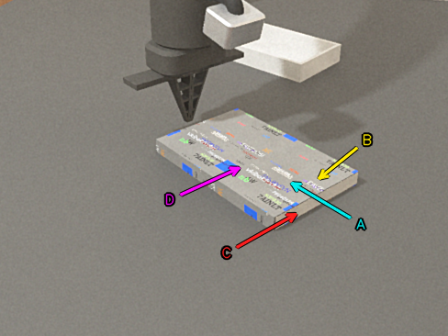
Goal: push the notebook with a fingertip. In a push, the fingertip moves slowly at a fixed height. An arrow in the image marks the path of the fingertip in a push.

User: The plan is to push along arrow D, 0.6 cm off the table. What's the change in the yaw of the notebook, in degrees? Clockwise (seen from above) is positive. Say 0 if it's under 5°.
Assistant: 0
